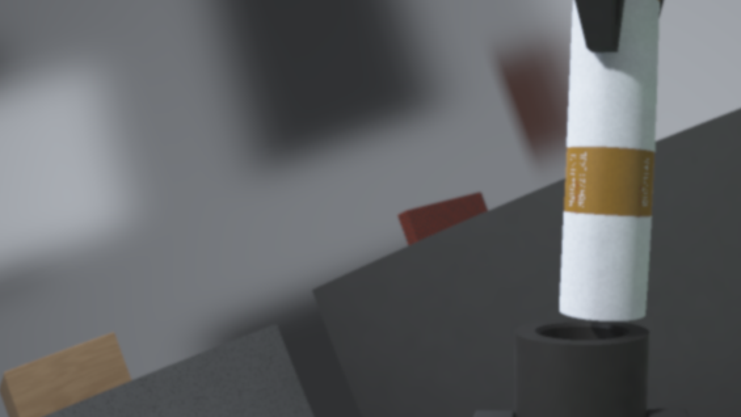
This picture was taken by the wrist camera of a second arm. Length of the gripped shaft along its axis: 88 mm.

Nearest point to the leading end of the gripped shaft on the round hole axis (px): (582, 311)
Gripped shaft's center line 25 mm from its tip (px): (608, 204)
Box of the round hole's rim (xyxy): [538, 322, 625, 339]
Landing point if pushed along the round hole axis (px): (602, 331)
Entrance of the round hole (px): (582, 330)
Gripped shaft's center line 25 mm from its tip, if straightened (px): (603, 204)

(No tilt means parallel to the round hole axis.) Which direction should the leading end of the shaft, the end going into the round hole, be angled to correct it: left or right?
right

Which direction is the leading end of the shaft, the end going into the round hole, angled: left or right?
left

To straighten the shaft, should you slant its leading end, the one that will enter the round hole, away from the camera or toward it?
toward
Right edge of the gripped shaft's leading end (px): (645, 314)
